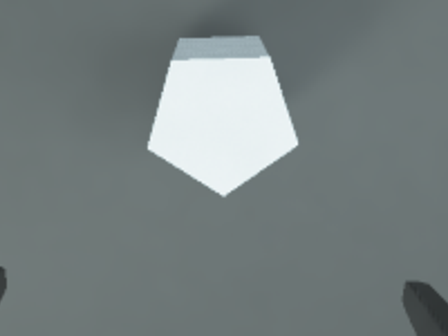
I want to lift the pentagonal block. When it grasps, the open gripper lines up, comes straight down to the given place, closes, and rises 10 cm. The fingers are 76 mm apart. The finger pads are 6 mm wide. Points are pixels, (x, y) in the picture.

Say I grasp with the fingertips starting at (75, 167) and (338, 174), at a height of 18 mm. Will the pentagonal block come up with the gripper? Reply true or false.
false
